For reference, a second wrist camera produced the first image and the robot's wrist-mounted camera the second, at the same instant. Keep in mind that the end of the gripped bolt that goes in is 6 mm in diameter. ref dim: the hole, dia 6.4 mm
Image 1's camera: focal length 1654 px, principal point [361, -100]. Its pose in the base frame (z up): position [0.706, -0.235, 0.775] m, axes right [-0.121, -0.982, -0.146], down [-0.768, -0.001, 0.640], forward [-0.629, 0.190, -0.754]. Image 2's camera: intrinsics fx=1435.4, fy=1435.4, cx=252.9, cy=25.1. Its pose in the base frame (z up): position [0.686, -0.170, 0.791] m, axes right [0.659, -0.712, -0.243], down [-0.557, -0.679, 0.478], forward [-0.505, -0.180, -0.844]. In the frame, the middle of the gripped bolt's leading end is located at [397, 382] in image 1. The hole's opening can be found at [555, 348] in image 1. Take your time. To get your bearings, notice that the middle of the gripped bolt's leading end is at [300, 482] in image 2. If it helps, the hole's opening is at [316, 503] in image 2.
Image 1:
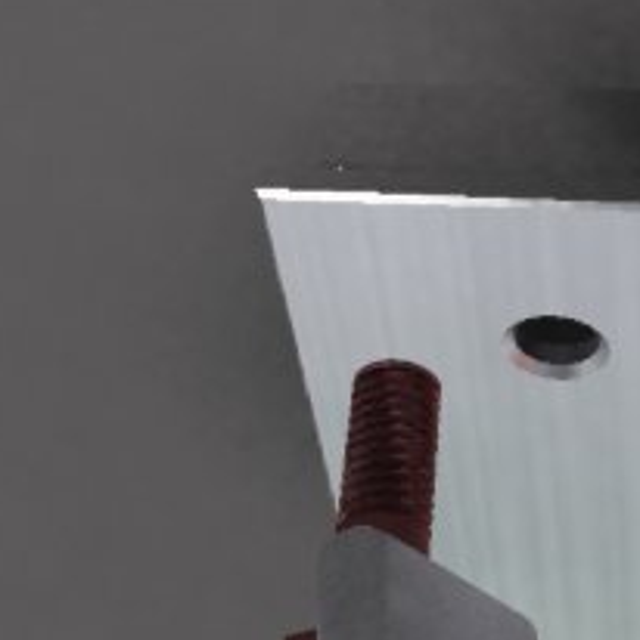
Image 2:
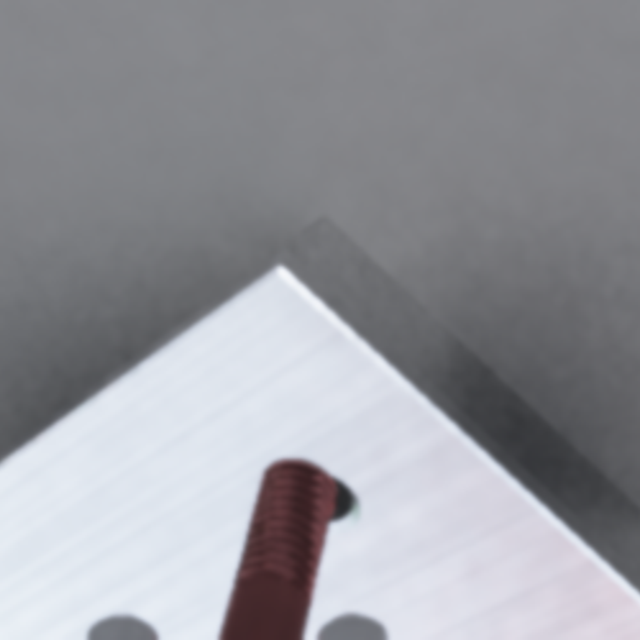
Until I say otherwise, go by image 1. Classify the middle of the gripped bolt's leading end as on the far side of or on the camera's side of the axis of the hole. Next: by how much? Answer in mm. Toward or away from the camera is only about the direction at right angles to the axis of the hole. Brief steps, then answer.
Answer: Image 1: tip at [397, 382], hole at [555, 348]
Image 2: tip at [300, 482], hole at [316, 503]
Let g be the gap along the axis, d the offset away from image 1's camera, and s the offset to the right in image 1
s ≈ -10.6 mm
In image 1 it looks 3.2 mm out along the axis: 0.82 g + 0.57 d + 0.03 s = 3.2
In image 2 it looks -1.7 mm across the axis (right is positive): -0.66 d + 0.75 s = -1.7
Solving: g = 10.9 mm, d = -9.5 mm
So: camera's side, 9.5 mm
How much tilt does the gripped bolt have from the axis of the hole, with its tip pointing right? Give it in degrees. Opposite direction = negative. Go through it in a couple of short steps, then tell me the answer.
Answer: Tip at [397, 382]
10 mm back along its center line: [384, 524]
If it were straight, that would be at [376, 522]
The difference has a component of 8.1 px right
At about 16.31 px/mm, that's 8.1 / 16.31 = 0.5 mm
Its tail end leans asin(0.5 / 10) = 3° that way, so its tip points left
So: -3
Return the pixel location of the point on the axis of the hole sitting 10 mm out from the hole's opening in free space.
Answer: [547, 469]
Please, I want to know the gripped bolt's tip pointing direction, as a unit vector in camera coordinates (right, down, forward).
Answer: [0.10, -0.66, 0.75]
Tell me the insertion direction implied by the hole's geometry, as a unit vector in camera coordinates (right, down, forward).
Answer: [0.15, -0.64, 0.75]
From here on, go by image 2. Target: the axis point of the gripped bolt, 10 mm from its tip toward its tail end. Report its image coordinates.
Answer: [272, 592]
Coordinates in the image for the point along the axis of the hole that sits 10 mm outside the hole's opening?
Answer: [291, 594]
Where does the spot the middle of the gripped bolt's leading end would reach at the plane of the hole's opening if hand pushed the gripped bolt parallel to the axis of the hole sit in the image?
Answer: [328, 384]
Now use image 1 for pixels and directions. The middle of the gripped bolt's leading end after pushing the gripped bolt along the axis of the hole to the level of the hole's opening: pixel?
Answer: [417, 249]
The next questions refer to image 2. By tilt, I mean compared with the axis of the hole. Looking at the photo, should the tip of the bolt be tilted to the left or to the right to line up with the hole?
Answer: To the right.
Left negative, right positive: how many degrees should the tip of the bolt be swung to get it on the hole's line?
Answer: 2°
